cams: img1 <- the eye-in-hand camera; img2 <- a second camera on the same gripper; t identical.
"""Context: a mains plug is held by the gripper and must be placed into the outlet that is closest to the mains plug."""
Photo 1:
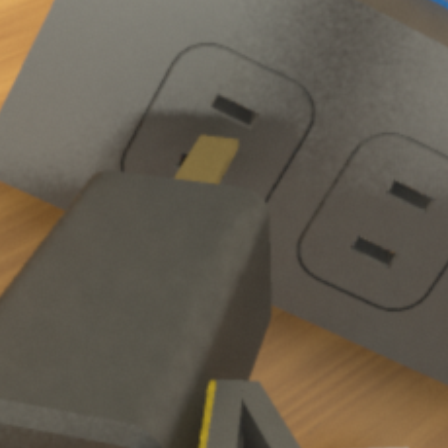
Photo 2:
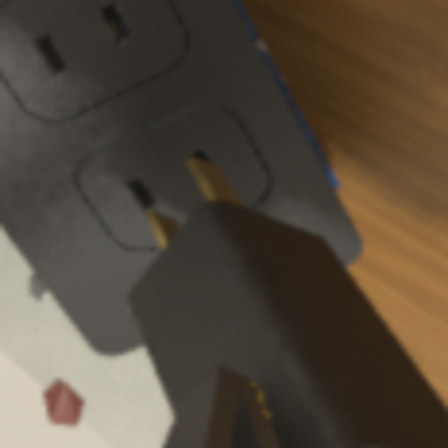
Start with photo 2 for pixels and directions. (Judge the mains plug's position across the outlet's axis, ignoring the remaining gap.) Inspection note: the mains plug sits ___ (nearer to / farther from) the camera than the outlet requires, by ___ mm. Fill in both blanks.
Nearer to, 2.7 mm
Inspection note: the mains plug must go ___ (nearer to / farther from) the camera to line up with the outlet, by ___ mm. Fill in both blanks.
Farther from, 2.7 mm
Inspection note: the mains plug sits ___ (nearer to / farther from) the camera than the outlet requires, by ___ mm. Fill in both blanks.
Nearer to, 2.7 mm
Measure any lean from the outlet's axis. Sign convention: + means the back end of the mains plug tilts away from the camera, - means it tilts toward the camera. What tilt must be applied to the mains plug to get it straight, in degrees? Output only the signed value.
-7
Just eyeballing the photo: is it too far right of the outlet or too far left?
It's too far right.
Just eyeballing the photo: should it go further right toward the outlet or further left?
It should go further left.
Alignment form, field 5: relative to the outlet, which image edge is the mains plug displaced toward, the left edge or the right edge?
Right edge
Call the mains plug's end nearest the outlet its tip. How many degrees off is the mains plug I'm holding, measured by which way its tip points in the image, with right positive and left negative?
-10°
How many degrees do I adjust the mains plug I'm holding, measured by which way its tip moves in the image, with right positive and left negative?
10°
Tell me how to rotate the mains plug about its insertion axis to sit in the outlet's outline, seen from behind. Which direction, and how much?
Clockwise, 29 degrees
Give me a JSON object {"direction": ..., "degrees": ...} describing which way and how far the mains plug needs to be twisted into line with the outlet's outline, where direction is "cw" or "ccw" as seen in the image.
{"direction": "cw", "degrees": 29}
